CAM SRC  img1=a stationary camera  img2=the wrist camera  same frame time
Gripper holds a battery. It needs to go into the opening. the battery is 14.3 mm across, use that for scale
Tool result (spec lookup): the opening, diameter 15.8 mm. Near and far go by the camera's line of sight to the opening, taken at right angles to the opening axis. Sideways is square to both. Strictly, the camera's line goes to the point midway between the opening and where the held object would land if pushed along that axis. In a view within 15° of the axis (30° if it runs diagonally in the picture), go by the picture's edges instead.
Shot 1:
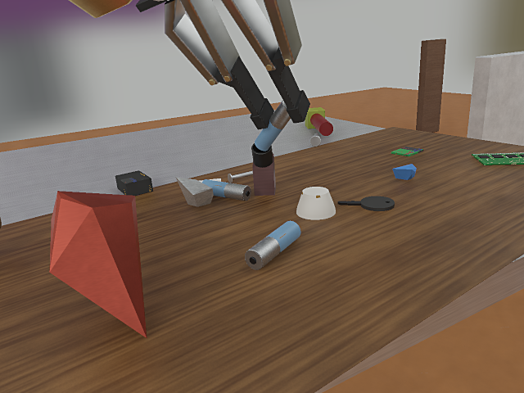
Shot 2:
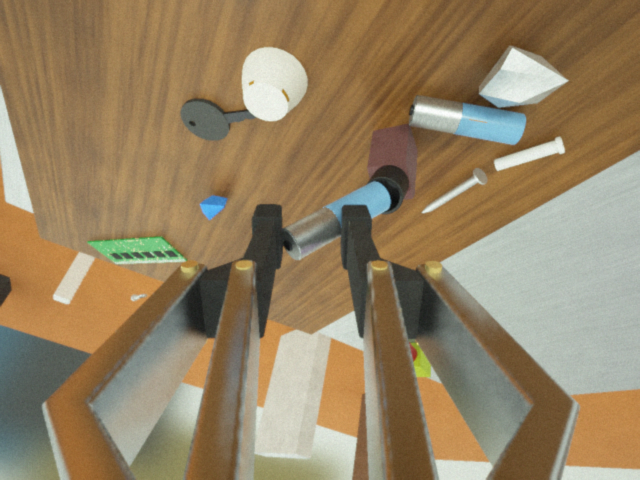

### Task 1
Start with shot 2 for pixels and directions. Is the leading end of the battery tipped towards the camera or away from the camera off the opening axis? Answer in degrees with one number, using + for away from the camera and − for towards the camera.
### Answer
-22

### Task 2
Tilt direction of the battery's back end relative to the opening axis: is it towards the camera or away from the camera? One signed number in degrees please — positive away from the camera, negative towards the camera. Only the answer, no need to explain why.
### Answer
22

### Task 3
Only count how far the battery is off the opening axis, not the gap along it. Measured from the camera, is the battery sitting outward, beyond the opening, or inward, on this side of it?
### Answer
Inward

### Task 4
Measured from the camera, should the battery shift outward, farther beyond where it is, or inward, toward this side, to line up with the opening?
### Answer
Outward

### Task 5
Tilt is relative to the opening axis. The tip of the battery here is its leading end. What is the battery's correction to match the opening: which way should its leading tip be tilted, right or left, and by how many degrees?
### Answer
Left, 25 degrees

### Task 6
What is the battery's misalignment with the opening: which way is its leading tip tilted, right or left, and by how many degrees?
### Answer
Right, 25 degrees

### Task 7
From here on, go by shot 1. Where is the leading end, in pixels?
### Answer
(261, 145)

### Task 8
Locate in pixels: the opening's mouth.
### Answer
(261, 147)

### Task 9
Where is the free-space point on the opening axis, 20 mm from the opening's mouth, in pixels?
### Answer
(259, 129)

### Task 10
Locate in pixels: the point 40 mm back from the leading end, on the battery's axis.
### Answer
(283, 113)

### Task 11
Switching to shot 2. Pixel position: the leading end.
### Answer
(379, 196)

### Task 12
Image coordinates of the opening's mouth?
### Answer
(382, 196)

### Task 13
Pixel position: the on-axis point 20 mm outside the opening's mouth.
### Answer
(372, 214)

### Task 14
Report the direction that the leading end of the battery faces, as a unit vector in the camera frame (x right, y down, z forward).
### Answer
[0.79, -0.43, 0.44]

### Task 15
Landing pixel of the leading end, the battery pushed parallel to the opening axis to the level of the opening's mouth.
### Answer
(381, 192)

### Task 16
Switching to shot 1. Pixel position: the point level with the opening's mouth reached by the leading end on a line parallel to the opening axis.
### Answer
(261, 148)

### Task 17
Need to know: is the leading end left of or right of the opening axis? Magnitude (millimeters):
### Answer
0.0 mm

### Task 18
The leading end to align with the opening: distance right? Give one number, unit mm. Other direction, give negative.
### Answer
0.0

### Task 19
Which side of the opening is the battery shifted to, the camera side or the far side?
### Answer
The camera side, 1.8 mm.

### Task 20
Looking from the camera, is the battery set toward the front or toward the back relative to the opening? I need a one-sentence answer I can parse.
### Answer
It is set toward the front.
